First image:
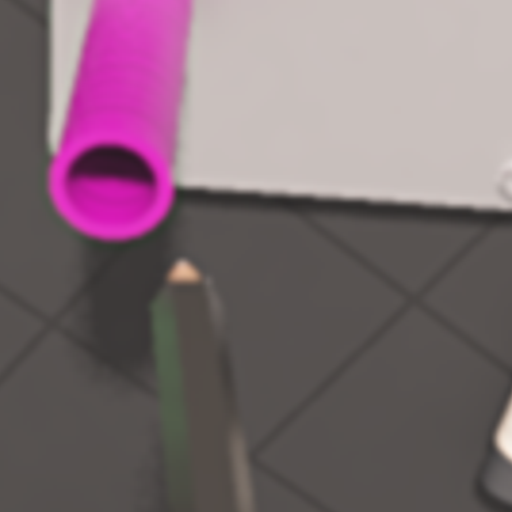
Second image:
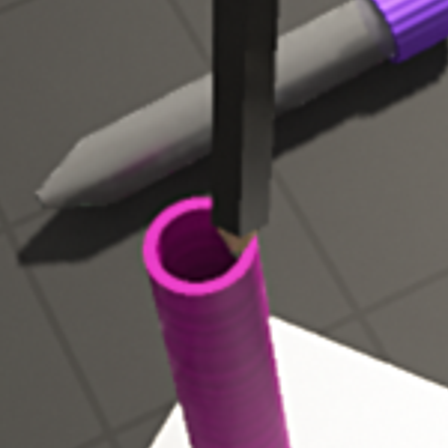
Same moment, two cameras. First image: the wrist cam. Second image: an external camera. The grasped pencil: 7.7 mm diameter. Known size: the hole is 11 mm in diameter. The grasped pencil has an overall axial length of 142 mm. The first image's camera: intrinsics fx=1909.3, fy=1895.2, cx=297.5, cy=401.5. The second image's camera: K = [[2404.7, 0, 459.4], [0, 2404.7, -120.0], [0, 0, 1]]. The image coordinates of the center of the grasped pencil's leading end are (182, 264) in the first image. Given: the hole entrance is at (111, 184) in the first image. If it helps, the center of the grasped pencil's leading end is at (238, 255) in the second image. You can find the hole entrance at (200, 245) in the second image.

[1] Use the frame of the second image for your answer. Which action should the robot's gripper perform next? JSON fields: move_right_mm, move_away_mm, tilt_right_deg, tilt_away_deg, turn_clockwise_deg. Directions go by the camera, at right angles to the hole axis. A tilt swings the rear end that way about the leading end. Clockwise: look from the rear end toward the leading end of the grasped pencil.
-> {"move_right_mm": -4.2, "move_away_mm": 8.9, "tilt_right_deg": -6, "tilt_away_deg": 2, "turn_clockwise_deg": 0}

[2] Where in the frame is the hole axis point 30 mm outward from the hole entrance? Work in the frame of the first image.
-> (87, 320)

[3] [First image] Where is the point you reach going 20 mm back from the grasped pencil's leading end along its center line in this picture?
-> (192, 353)

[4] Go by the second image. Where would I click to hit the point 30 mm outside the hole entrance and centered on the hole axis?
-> (170, 102)

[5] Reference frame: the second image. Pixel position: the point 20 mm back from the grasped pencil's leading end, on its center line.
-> (240, 159)

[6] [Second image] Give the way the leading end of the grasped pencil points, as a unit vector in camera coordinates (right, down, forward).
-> [-0.09, 0.65, 0.75]

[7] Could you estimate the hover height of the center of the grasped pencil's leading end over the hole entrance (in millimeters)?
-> 9.8

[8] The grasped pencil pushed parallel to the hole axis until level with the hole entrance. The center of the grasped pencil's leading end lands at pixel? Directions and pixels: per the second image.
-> (246, 298)

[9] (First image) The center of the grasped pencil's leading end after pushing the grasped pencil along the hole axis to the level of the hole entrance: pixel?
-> (186, 222)
